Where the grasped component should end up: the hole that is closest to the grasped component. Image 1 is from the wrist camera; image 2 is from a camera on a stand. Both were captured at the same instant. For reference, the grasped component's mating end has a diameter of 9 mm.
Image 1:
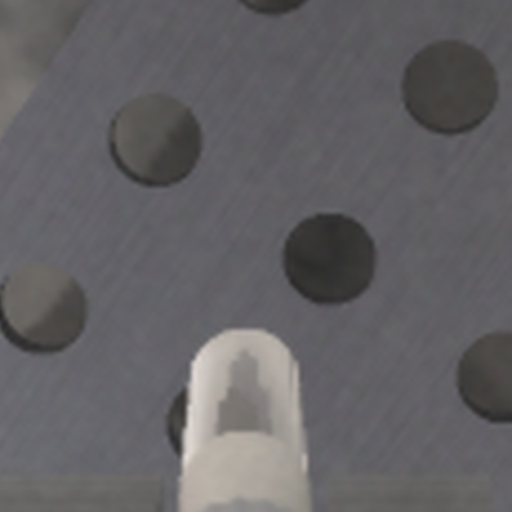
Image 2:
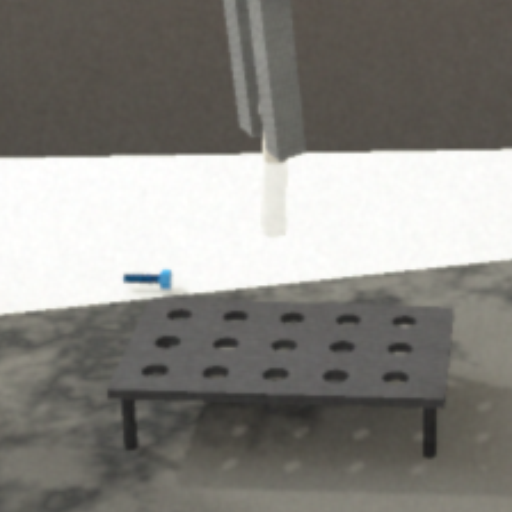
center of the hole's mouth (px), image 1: (329, 259)
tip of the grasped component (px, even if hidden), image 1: (244, 378)
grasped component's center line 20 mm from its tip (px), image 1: (244, 450)
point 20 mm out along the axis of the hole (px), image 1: (320, 306)
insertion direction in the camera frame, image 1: [0.08, -0.12, 0.99]
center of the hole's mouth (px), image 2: (284, 345)
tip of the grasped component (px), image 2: (274, 232)
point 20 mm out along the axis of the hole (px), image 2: (282, 297)
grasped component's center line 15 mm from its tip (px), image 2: (274, 196)
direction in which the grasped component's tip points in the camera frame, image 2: [-0.09, 0.88, 0.46]
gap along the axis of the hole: 4.46 cm
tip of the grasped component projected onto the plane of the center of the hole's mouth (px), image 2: (277, 339)
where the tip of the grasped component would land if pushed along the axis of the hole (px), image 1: (279, 259)
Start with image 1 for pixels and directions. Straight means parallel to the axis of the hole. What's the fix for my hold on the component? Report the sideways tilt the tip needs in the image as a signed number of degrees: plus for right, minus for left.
4.6°
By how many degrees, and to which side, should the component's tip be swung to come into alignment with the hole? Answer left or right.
4.6 degrees, right
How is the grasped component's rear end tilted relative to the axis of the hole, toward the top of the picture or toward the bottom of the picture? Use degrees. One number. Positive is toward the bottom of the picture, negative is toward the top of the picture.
-0.5
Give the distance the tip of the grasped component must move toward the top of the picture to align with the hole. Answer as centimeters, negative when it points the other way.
0.01
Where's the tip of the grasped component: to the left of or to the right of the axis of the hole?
left
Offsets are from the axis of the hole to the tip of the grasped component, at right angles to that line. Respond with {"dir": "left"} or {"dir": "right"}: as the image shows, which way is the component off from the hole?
{"dir": "left"}
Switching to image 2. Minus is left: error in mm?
-2.3 mm
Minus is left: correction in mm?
2.3 mm
